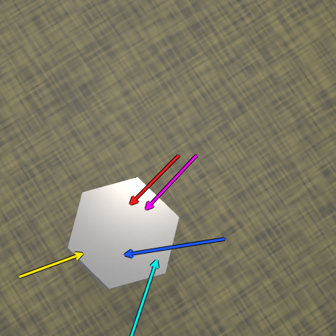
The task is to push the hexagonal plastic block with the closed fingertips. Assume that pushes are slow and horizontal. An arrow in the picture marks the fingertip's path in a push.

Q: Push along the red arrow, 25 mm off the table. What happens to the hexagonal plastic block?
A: It slides, and turns counterclockwise by about 20° (seen from above).
